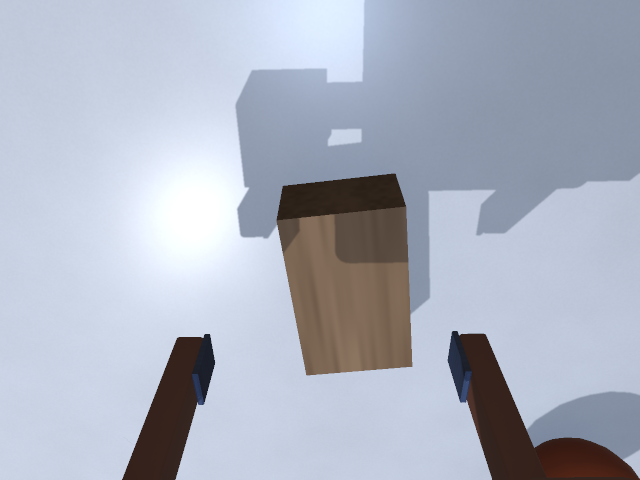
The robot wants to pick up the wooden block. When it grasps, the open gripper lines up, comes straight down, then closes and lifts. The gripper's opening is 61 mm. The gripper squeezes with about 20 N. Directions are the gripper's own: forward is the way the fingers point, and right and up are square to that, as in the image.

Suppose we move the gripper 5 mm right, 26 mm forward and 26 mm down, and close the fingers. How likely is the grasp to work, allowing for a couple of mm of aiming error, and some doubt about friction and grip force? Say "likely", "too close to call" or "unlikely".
too close to call

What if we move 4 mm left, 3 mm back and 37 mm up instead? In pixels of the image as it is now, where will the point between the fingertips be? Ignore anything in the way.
(309, 227)

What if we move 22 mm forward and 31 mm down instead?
(331, 370)

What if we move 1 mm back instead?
(328, 350)
